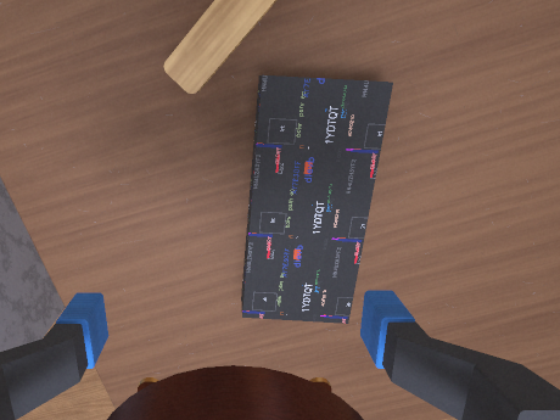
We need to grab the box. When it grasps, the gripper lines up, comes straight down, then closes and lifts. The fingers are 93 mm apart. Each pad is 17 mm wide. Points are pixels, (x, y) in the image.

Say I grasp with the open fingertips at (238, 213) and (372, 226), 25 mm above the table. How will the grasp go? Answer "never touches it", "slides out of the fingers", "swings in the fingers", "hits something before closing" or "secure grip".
secure grip
